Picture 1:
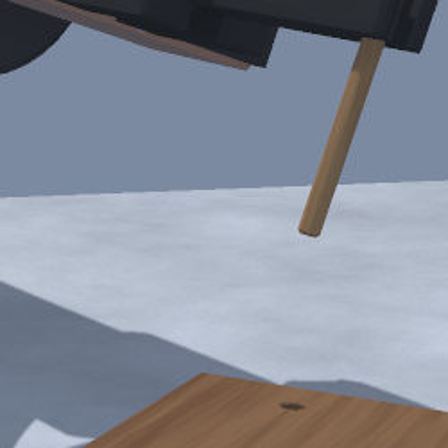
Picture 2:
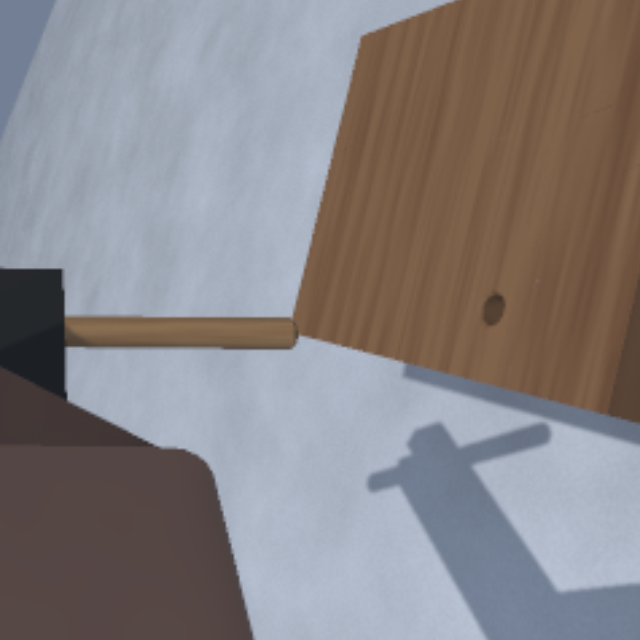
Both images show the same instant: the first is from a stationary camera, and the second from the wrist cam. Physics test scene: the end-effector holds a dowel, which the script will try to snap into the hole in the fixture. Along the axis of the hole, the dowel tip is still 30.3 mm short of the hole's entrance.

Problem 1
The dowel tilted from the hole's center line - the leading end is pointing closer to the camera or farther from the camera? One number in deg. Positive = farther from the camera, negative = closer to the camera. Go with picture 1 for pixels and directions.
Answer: -10
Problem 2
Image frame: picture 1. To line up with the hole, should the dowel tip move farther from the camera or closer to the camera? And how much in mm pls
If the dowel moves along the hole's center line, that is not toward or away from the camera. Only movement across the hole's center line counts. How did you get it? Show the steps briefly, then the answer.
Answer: Picture 1: leading end at (307, 235), hole at (293, 405)
Picture 2: leading end at (294, 333), hole at (490, 309)
Let g be the gap along the axis, d the offset away from picture 1's camera, and s the offset to the right in picture 1
s ≈ 1.3 mm
In picture 1 it looks 32.2 mm out along the axis: 0.95 g + 0.31 d = 32.2
In picture 2 it looks 10.3 mm across the axis (down is positive): 0.91 d + 0.42 s = 10.3
Solving: g = 30.4 mm, d = 10.7 mm
Answer: closer, 10.7 mm
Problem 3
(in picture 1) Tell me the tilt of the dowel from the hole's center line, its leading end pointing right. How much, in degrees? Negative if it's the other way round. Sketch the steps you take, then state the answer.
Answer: Leading end at (307, 235)
30 mm back along its center line: (359, 82)
If it were straight, that would be at (314, 76)
The difference has a component of 45.5 px right
At about 5.59 px/mm, that's 45.5 / 5.59 = 8.1 mm
Its back end leans asin(8.1 / 30) = 16° that way, so its leading end points left
Answer: -16
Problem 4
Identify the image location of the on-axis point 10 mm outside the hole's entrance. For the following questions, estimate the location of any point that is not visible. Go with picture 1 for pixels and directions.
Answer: (295, 354)
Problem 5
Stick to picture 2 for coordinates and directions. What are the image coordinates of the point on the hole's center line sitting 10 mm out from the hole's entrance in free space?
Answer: (431, 292)
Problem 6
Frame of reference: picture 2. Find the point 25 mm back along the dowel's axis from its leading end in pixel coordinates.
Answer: (110, 332)
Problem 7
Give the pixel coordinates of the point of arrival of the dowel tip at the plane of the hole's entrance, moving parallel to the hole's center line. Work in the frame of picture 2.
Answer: (485, 383)
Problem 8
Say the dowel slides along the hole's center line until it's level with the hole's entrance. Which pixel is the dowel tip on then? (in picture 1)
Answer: (301, 388)
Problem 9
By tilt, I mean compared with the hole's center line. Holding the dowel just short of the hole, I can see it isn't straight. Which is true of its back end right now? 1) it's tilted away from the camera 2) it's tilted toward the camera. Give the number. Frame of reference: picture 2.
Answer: 1
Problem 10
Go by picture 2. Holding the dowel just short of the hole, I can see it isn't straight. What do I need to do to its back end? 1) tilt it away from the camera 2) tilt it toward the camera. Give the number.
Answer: 2
